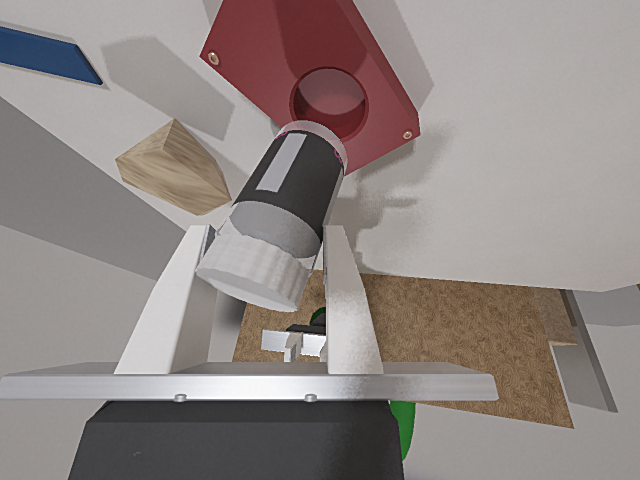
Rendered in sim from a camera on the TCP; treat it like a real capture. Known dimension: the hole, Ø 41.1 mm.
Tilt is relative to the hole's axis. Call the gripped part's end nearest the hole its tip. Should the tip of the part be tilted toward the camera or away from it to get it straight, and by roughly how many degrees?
Toward the camera, 4°
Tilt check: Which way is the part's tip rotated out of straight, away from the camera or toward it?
The tip is rotated 4° away from the camera.
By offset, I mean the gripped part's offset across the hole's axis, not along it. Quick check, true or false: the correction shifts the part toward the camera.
True
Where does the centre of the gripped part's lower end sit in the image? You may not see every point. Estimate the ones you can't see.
(311, 154)
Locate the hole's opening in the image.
(328, 111)
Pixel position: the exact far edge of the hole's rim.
(322, 141)
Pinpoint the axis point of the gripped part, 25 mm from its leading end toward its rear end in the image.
(295, 190)
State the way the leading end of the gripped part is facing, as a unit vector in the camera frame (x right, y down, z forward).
[0.27, -0.82, 0.50]
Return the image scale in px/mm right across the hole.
1.8
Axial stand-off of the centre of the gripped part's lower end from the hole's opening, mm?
33.7 mm
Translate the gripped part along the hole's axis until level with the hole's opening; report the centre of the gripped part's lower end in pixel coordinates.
(319, 111)
